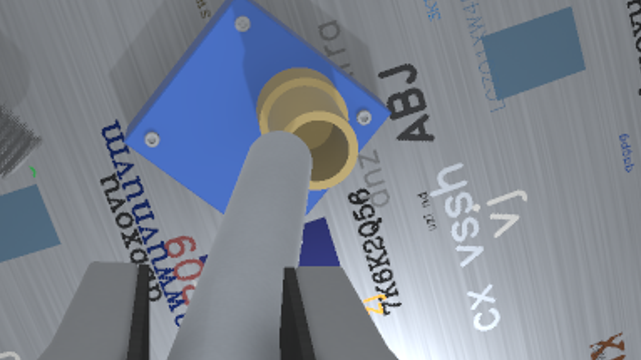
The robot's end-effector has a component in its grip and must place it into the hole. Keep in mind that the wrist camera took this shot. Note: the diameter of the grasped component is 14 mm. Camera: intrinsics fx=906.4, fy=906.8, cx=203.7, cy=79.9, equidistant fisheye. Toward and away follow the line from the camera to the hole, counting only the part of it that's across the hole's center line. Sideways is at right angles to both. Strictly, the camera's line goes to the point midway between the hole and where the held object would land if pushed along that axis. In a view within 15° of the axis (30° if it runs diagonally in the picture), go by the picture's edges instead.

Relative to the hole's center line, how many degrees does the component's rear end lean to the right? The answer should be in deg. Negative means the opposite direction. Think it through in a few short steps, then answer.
Tip at x=279, y=162
50 mm back along its center line: x=256, y=251
If it were straight, that would be at x=307, y=256
The difference has a component of 46.1 px to the left
At about 6.23 px/mm, that's 46.1 / 6.23 = 7.4 mm
Its rear end leans asin(7.4 / 50) = 9° that way, so its tip points to the right
Answer: -9
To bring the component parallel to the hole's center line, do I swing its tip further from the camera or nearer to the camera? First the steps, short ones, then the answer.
Tip at x=279, y=162
50 mm back along its center line: x=256, y=251
If it were straight, that would be at x=307, y=256
The difference has a component of 19.9 px nearer to the camera
At about 5.67 px/mm, that's 19.9 / 5.67 = 3.5 mm
Its rear end leans asin(3.5 / 50) = 4° that way, so its tip points further from the camera
Answer: Nearer
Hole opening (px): x=317, y=151
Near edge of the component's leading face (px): x=268, y=132
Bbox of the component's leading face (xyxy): [246, 130, 312, 193]
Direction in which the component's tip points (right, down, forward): [0.15, -0.20, 0.97]
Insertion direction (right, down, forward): [-0.01, -0.21, 0.98]
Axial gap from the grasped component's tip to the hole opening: 7.9 mm
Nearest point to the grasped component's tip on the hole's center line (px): x=322, y=161
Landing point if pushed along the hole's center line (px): x=276, y=151
